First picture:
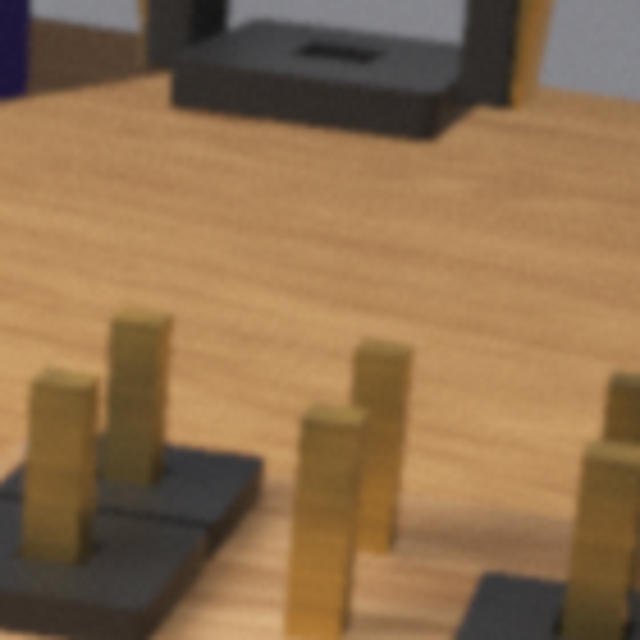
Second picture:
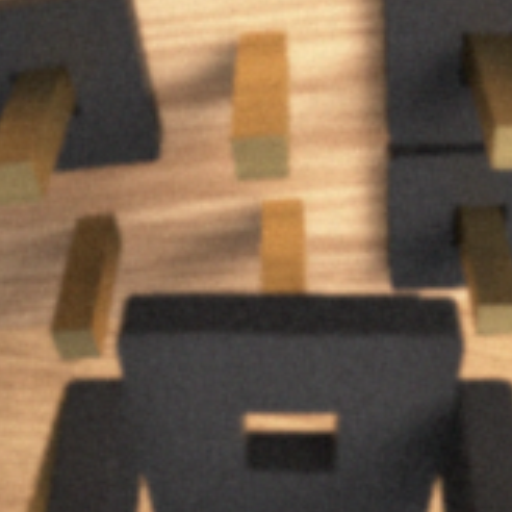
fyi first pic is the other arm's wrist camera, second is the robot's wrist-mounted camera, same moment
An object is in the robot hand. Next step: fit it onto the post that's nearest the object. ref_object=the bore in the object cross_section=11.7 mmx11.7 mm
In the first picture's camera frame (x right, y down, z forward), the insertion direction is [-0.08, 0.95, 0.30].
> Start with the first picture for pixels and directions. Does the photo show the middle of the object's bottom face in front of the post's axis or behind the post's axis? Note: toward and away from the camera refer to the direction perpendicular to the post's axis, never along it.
behind
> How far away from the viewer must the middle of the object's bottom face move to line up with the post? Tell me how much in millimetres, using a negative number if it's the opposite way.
-5.8
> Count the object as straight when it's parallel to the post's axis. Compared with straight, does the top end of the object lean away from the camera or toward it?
toward
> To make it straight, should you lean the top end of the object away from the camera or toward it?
away
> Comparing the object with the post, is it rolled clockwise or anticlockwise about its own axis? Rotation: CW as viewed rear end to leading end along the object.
clockwise
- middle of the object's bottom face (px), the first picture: (336, 101)
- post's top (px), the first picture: (334, 413)
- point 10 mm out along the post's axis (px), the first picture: (340, 348)
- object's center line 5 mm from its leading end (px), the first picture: (339, 67)
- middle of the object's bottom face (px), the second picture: (290, 401)
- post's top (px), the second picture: (260, 159)
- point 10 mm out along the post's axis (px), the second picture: (258, 198)
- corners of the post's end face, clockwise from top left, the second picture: (229, 139), (285, 135), (290, 178), (236, 182)
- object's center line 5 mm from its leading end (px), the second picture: (290, 431)
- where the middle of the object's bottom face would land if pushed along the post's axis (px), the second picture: (290, 181)
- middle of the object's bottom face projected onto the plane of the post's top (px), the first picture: (312, 400)
